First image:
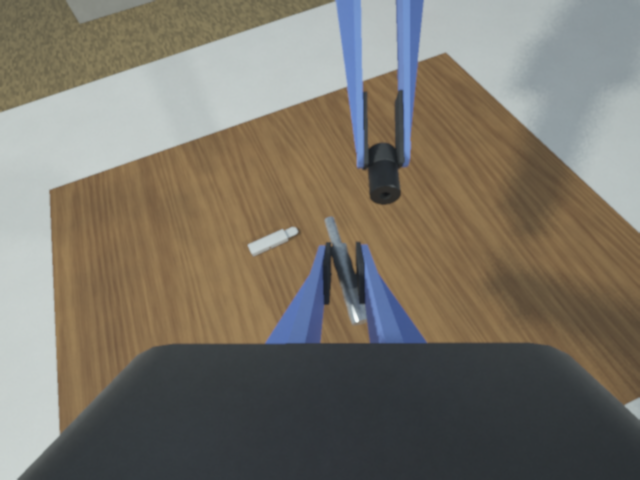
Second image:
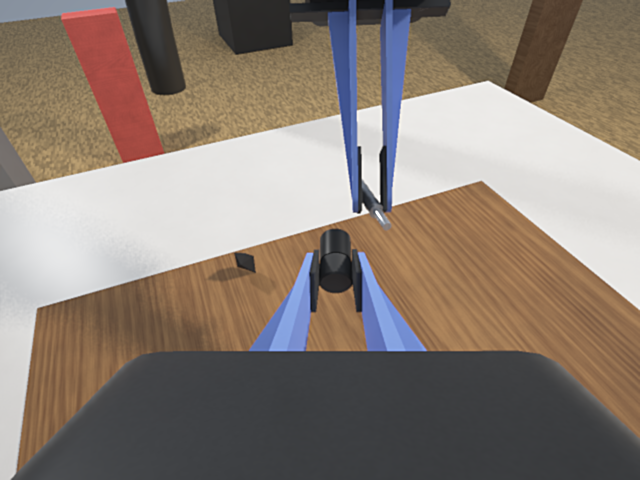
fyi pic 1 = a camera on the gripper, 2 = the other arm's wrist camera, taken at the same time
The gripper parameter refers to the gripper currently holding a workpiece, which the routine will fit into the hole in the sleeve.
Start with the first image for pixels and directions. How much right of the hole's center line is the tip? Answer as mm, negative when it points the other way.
-28.2
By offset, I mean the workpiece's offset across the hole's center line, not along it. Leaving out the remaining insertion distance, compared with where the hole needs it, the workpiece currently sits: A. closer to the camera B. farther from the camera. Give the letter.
B
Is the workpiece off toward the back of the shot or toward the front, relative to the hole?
Toward the back
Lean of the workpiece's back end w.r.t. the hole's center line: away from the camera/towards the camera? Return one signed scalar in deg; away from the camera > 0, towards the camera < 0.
8
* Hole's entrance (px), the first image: (385, 195)
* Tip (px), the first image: (329, 219)
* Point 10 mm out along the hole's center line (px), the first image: (386, 211)
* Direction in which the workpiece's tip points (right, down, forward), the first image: [-0.25, -0.88, 0.41]
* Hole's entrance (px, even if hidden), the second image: (335, 239)
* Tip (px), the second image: (387, 226)
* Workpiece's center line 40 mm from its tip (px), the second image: (363, 191)
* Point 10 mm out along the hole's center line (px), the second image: (335, 226)
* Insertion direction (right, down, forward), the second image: [-0.02, 0.71, -0.71]
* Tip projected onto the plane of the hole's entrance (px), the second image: (389, 241)
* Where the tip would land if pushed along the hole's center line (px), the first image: (329, 200)
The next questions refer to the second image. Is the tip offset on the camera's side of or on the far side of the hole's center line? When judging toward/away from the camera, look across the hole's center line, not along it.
Far side
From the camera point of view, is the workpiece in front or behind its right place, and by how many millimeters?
Behind, 5.2 mm
